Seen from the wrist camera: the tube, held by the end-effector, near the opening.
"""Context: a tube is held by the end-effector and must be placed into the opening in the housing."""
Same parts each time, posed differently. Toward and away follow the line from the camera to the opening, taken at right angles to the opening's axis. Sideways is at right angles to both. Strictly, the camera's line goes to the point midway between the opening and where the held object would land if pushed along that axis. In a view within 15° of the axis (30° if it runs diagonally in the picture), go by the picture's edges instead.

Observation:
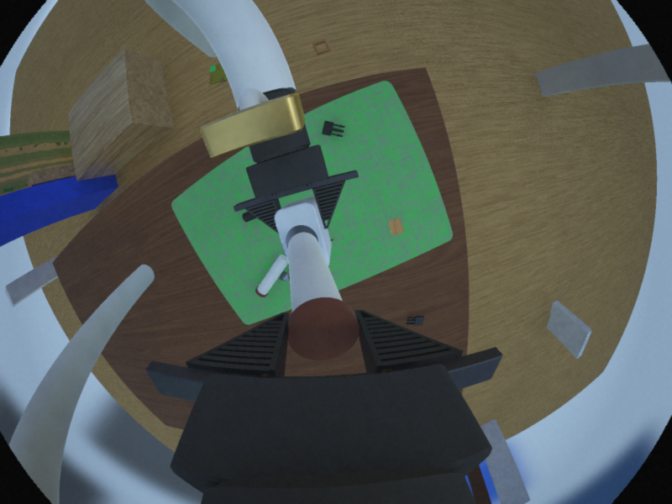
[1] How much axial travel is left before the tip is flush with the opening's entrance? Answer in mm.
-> Unclear from this far: roughly 0 to 21 mm. A closer look would help.

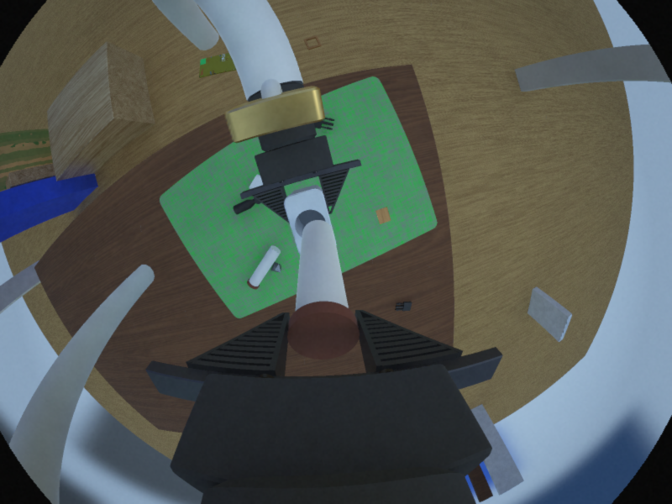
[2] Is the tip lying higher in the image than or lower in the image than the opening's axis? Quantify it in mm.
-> Lower, 0.9 mm
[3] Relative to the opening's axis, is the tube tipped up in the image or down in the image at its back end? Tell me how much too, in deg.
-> Down, 8°
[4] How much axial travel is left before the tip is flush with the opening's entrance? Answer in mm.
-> Unclear when looking along the axis: roughly 15 to 38 mm. A side view would help.

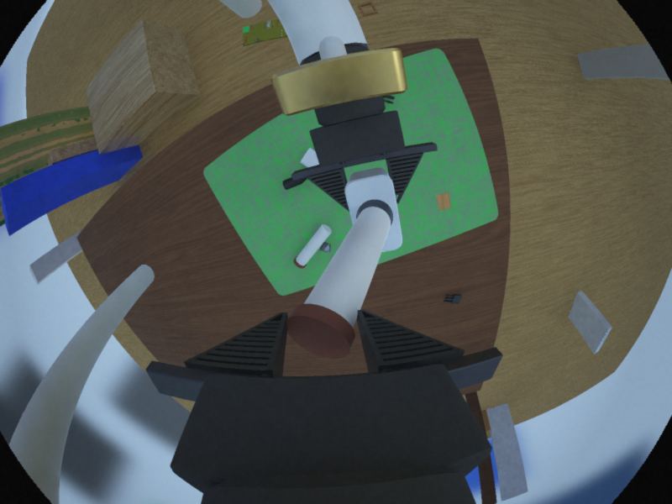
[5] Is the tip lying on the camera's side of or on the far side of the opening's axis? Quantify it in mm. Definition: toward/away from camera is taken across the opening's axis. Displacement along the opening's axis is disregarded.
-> Far side, 2.0 mm
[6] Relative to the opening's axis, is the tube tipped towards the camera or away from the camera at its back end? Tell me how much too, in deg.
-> Away, 8°
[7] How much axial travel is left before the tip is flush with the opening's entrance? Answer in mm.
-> Unclear from this far: roughly 0 to 11 mm. A closer look would help.

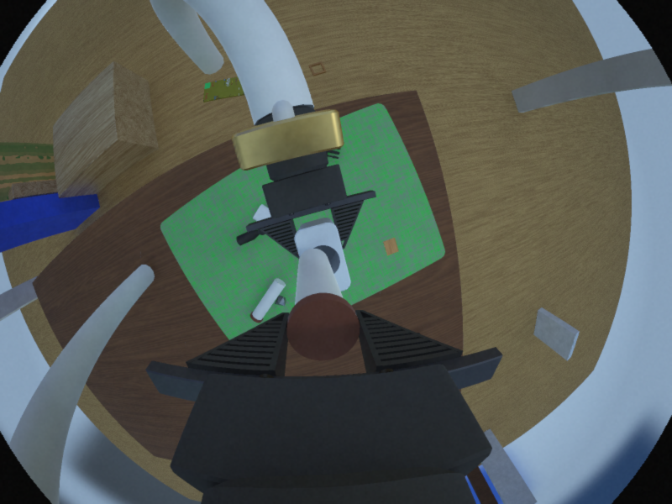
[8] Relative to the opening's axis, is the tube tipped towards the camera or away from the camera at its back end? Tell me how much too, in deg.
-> 0°
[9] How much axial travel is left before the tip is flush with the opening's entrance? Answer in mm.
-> Unclear from this far: roughly 0 to 10 mm. A closer look would help.
